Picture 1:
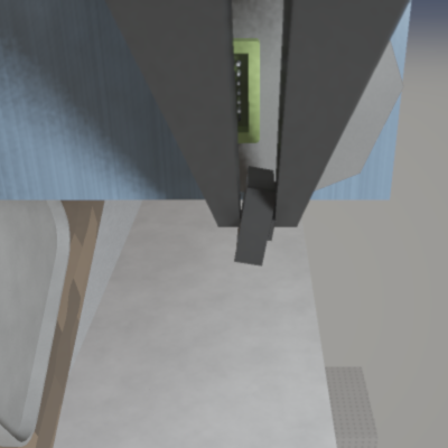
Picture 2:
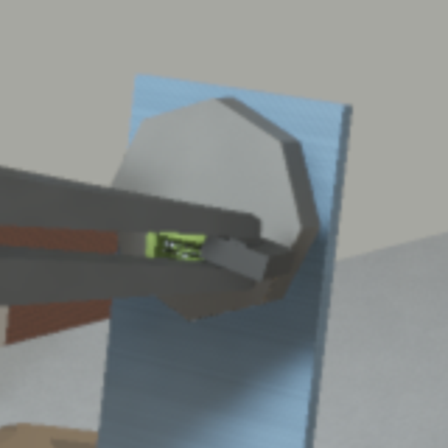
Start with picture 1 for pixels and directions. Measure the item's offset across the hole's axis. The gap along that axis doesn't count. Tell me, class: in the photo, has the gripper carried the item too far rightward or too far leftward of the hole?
It has carried it too far rightward.

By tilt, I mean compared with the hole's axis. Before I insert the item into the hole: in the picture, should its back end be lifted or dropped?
Lifted

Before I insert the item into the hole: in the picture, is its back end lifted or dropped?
Dropped

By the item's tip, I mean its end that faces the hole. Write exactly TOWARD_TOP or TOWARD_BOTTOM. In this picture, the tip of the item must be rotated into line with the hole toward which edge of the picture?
TOWARD_BOTTOM

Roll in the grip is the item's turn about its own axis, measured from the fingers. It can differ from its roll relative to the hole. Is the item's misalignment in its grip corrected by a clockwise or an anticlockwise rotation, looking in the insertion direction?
Anticlockwise

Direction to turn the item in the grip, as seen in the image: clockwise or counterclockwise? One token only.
counterclockwise

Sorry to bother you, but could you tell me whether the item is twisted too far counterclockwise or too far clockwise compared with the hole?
Clockwise

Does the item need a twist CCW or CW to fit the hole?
It needs a 10° twist CCW.

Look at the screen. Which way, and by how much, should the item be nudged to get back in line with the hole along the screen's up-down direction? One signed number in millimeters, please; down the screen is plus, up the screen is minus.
-30.4 mm
